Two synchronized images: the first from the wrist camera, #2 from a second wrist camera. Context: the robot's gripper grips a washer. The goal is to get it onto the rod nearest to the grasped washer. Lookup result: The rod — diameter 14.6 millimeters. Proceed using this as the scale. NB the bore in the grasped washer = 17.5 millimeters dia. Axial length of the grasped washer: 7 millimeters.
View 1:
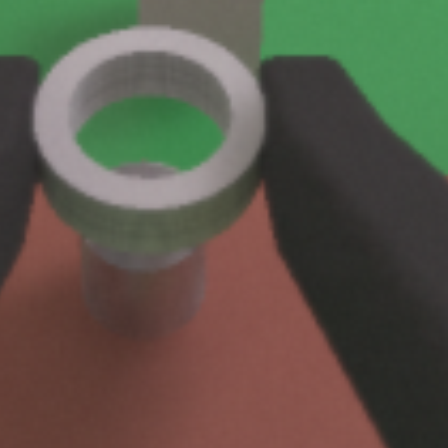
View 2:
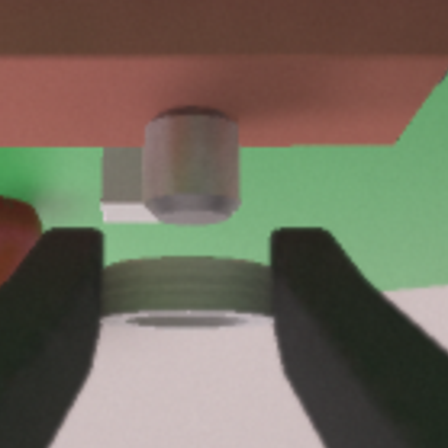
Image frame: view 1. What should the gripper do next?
It's lined up and straight, so guide it straight on.
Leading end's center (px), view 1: [149, 157]
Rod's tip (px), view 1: [143, 201]
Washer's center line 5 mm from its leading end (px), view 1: [149, 124]
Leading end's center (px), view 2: [187, 270]
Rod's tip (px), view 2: [192, 218]
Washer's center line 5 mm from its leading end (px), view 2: [187, 306]
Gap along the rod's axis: 7.4 mm
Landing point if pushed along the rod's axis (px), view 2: [187, 218]
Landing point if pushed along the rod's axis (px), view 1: [149, 203]
